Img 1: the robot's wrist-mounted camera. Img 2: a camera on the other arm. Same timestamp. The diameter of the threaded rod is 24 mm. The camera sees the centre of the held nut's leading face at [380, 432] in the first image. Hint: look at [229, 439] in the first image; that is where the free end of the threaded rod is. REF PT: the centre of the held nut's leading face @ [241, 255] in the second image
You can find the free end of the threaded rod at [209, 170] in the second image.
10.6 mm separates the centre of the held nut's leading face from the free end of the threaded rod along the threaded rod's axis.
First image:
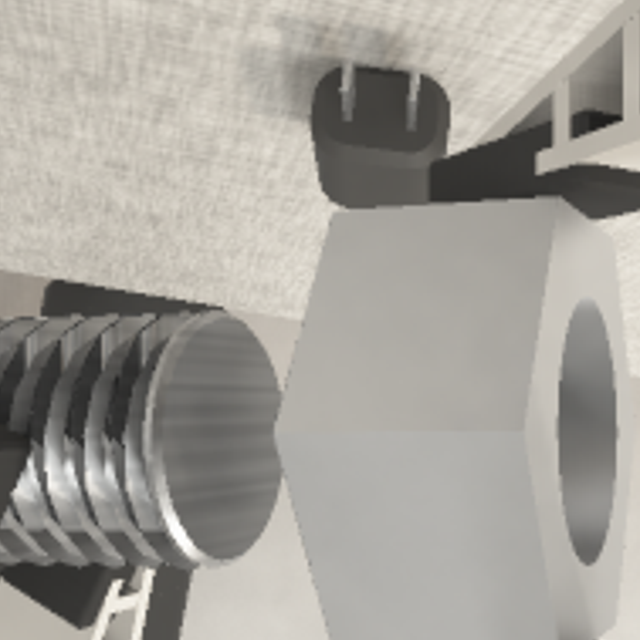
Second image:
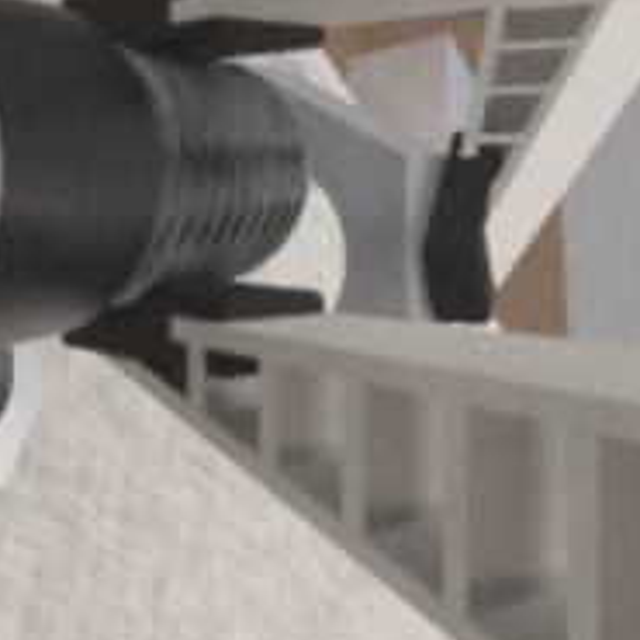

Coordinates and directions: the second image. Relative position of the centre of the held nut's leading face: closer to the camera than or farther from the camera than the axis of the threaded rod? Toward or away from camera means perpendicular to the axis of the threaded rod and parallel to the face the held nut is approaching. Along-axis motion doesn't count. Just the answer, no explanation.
Farther
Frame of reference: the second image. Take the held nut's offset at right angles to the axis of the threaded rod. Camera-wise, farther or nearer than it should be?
Farther
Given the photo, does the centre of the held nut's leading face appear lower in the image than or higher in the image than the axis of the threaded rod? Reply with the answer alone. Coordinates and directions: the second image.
Lower
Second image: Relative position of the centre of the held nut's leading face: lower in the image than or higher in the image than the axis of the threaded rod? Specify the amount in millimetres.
9.6 mm lower
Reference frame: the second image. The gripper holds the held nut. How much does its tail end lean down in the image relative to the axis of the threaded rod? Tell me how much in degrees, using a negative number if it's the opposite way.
0
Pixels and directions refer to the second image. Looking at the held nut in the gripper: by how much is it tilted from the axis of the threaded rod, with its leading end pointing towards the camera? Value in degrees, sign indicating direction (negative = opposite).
0
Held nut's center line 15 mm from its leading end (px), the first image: [532, 431]
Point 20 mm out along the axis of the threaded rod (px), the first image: [439, 439]
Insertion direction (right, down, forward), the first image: [-0.96, 0.01, 0.29]
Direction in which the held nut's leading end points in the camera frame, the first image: [-0.96, 0.01, 0.29]
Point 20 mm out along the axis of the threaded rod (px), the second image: [273, 170]
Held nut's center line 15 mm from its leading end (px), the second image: [285, 248]
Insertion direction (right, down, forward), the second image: [-0.43, 0.00, -0.90]
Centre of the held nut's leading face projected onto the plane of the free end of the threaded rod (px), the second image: [205, 262]
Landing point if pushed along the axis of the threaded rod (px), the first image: [279, 432]
